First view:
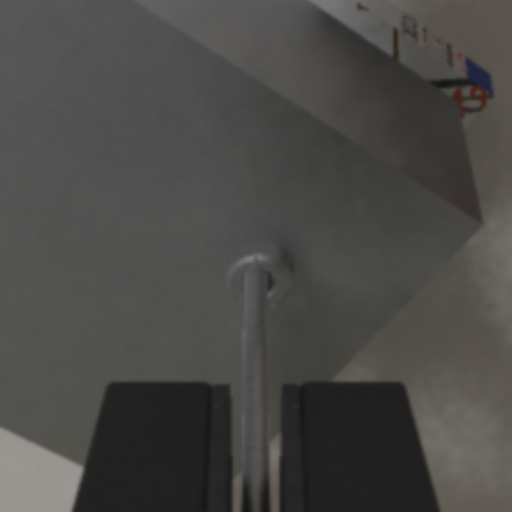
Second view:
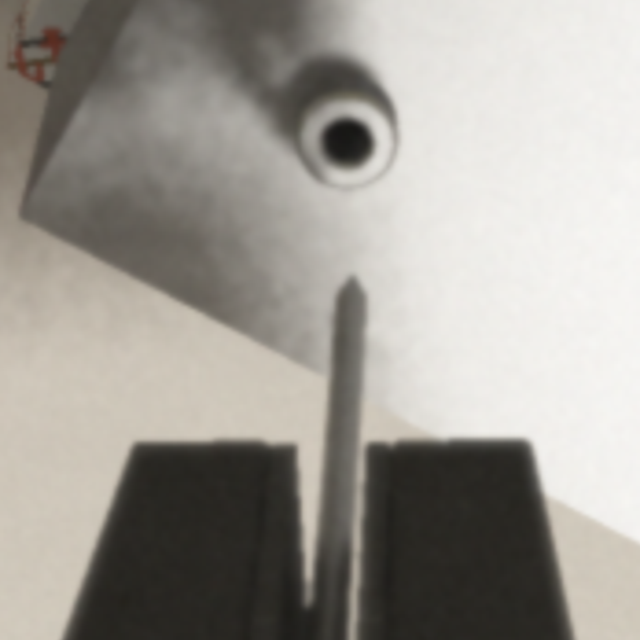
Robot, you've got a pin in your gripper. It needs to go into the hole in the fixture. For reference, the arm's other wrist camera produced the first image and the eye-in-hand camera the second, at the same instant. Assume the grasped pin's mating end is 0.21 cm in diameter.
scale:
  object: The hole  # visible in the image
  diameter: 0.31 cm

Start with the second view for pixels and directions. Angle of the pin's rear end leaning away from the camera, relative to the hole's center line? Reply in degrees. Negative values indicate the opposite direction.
0
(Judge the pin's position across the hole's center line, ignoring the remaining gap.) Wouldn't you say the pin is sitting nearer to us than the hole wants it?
No
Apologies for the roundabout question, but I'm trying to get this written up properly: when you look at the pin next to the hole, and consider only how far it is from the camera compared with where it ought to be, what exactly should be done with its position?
Move it closer to the camera
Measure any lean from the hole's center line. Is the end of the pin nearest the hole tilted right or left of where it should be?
right
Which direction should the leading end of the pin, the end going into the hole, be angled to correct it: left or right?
left
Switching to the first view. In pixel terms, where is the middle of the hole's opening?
(259,284)
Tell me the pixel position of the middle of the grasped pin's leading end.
(256,257)
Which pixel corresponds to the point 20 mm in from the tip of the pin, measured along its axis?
(256,403)
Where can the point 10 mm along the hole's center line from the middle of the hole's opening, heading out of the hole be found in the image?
(254,347)
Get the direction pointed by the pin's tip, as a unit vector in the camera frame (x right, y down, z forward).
[0.00, -0.63, 0.78]
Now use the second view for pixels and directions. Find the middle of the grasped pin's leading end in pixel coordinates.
(353,275)
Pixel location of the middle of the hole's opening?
(346,143)
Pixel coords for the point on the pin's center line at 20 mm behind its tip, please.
(341,451)
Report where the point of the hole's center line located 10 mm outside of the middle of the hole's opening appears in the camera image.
(349,218)
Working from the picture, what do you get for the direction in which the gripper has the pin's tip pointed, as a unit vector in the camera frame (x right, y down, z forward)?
[0.01, -0.65, 0.76]
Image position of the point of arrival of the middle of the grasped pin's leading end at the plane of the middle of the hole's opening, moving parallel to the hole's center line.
(352,238)
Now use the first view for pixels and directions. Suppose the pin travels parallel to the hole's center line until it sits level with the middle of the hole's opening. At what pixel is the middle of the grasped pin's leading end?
(258,228)
